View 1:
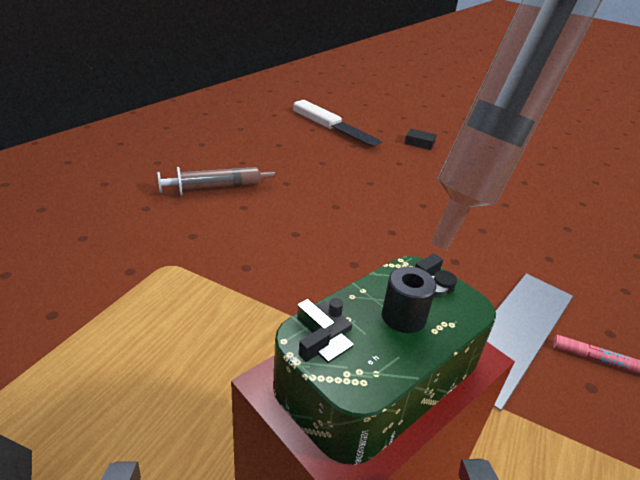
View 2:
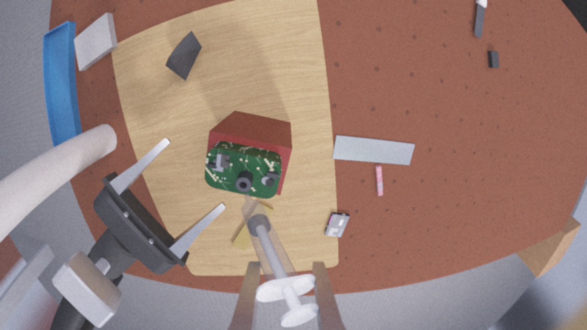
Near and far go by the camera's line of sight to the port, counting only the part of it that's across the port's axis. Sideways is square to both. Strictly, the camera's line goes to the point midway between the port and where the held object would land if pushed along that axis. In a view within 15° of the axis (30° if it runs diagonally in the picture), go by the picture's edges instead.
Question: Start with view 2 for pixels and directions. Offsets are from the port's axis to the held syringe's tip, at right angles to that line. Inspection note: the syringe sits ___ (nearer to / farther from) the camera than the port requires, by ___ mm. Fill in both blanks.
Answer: Farther from, 1 mm

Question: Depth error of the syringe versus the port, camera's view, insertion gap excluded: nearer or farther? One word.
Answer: farther

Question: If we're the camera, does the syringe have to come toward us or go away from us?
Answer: toward us

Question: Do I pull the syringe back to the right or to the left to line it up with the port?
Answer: left

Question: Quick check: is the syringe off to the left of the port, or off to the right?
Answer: It's off to the right.

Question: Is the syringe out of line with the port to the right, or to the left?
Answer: right

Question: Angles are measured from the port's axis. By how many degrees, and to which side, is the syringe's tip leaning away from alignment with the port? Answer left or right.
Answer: 21 degrees, left

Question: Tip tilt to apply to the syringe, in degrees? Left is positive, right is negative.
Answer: -21°

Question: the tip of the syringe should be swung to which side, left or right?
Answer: right
